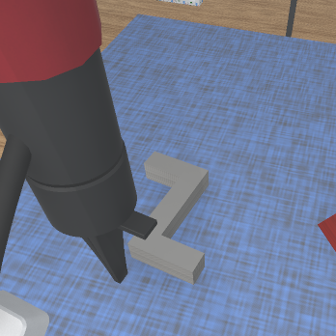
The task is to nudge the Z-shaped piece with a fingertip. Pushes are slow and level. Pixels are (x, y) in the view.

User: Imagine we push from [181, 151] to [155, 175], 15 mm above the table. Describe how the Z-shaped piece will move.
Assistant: It slides, and turns counterclockwise by about 10° (seen from above).
